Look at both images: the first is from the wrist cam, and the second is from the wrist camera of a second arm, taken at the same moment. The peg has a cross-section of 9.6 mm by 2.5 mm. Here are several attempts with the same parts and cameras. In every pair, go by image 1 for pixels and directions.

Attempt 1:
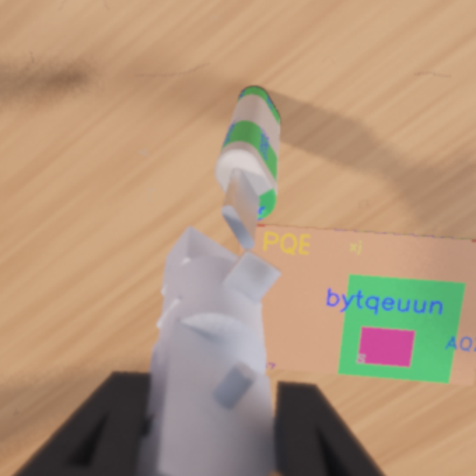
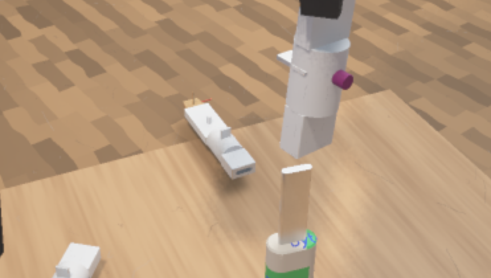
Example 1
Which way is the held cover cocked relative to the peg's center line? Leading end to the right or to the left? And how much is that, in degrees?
Left, 5.2°
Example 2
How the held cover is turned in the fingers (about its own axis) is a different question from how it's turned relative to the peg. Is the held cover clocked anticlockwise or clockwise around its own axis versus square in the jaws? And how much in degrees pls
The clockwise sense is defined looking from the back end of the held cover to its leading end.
Clockwise, 31.9°
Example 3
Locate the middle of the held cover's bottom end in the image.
(212, 263)
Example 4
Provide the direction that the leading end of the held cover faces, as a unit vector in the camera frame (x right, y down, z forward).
[0.01, -0.40, 0.92]

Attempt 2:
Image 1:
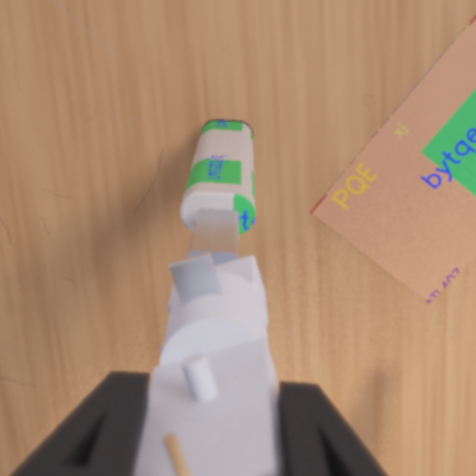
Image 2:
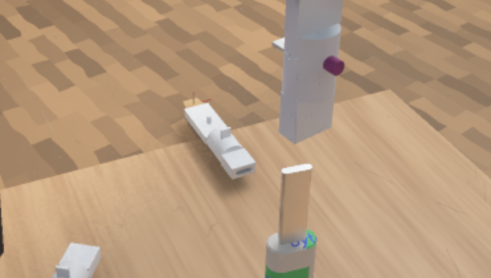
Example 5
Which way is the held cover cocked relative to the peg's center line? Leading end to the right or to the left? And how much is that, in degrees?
Left, 0.5°
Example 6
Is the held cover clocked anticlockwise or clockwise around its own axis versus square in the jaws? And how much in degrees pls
Anticlockwise, 20.3°
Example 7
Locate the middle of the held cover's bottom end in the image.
(219, 285)
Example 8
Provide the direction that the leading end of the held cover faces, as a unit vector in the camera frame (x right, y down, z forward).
[0.04, -0.31, 0.95]
